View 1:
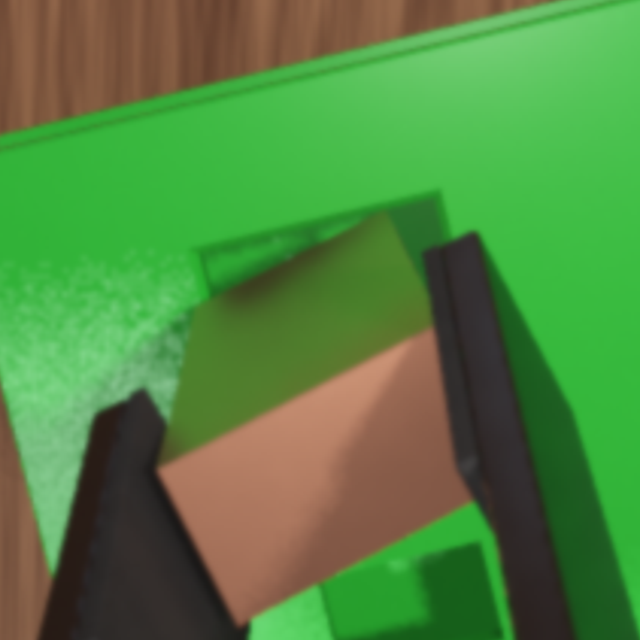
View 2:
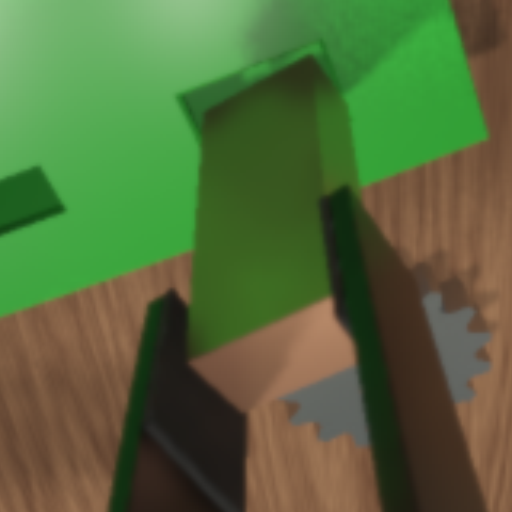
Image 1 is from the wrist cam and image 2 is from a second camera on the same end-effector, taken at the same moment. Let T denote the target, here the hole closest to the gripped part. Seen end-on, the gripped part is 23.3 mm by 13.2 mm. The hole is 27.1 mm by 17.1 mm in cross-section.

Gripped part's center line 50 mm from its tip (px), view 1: [333, 431]
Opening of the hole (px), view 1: [334, 300]
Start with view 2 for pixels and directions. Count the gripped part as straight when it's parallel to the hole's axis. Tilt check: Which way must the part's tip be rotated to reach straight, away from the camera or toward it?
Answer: The tip must be rotated 2° away from the camera.
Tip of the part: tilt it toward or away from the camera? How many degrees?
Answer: Away, 2°
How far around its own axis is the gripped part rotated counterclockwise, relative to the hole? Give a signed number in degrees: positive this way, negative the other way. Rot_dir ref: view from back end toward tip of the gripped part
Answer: 13
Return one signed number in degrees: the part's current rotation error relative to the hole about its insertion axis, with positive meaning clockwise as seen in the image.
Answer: -13
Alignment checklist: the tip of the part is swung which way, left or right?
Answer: right
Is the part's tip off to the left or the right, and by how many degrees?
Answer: The right, 6°
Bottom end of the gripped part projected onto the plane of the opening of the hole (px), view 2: [274, 103]
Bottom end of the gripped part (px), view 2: [275, 107]
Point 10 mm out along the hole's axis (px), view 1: [327, 323]
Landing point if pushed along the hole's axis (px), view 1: [318, 306]
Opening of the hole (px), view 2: [265, 108]
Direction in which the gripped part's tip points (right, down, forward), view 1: [-0.11, -0.02, 0.99]
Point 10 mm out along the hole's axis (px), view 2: [272, 136]
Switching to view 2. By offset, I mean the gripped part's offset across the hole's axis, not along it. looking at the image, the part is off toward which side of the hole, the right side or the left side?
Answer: the right side
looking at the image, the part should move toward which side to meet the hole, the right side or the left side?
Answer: the left side
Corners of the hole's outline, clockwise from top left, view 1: [197, 255], [434, 198], [470, 345], [234, 401]
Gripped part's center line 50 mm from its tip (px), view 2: [282, 298]
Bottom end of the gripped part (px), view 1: [317, 310]
